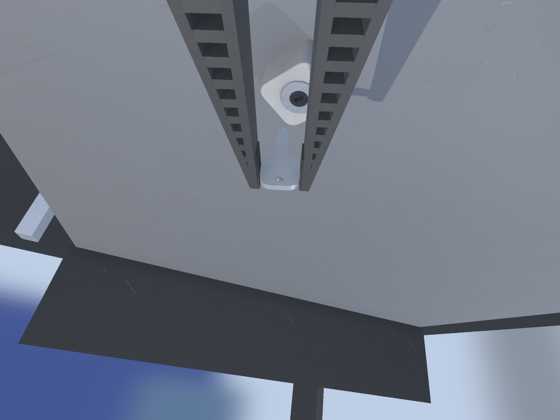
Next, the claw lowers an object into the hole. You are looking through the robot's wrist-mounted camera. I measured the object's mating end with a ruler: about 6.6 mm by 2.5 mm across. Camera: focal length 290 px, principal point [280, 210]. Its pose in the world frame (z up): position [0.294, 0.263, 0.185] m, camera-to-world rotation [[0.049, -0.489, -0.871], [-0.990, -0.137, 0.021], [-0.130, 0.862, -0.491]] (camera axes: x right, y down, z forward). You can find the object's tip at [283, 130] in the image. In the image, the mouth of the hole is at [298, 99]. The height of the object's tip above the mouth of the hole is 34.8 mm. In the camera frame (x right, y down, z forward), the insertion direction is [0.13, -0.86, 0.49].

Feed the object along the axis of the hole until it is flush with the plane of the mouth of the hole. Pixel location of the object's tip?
[290, 90]
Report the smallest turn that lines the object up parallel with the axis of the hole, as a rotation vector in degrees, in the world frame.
[-4, -4, 0]
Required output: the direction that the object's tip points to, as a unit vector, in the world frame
[-0.07, 0.07, -1.00]
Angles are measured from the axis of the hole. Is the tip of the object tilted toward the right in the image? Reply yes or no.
no
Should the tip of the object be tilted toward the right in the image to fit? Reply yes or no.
yes
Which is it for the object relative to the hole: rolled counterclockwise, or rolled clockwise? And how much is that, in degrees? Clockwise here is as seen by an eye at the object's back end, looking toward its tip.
Hard to tell from this view: somewhere between 48.0° clockwise and 20.0° clockwise. I'd look again from closer, or from another side.
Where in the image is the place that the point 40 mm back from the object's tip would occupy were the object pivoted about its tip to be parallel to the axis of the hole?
[273, 186]
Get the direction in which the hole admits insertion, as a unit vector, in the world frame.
[0.00, 0.00, -1.00]
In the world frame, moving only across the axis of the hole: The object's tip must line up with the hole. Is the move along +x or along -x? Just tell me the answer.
-x
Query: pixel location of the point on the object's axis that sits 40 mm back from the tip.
[279, 183]
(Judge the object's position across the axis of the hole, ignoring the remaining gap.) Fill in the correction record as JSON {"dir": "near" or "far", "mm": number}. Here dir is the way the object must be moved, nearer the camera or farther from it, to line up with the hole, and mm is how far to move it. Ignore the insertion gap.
{"dir": "far", "mm": 5.1}
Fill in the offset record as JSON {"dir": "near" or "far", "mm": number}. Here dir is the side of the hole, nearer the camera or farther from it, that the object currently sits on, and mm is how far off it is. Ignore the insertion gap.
{"dir": "near", "mm": 5.1}
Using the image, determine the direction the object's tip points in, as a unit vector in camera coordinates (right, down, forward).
[0.06, -0.83, 0.55]
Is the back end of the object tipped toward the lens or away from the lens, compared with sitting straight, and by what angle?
Toward the lens, 4.2°
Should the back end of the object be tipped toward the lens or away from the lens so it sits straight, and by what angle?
Away from the lens, 4.2°
